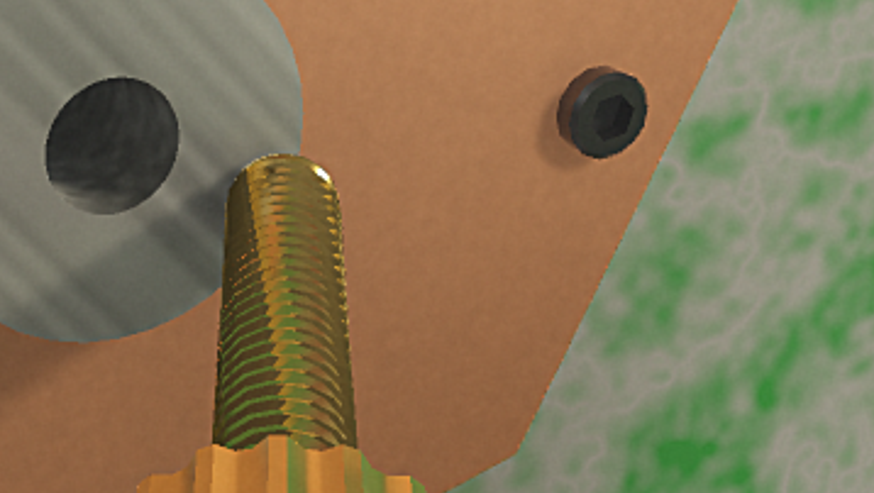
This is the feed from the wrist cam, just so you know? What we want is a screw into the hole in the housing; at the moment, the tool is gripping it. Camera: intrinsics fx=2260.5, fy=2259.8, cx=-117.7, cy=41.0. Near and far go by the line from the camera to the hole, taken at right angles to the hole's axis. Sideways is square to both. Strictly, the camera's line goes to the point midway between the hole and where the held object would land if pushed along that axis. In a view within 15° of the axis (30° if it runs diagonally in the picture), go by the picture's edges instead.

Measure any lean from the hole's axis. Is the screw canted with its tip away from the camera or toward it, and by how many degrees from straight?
Tip away from the camera, 22°

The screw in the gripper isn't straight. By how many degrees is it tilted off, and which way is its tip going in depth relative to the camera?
22°, tip away from the camera

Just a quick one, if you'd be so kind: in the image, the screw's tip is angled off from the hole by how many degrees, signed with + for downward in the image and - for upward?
-17°

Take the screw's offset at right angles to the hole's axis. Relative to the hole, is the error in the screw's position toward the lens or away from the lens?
Away from the lens

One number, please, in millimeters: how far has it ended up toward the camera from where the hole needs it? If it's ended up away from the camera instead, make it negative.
-7.9 mm
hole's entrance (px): [112, 146]
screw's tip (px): [283, 204]
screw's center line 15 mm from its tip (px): [283, 345]
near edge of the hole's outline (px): [62, 107]
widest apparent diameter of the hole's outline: 146 px
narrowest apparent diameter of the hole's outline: 125 px
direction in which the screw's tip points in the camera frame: [0.17, -0.29, 0.94]
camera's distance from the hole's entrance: 9.7 cm
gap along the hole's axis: 1.2 mm
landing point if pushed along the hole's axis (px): [271, 194]
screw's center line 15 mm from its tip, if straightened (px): [469, 342]
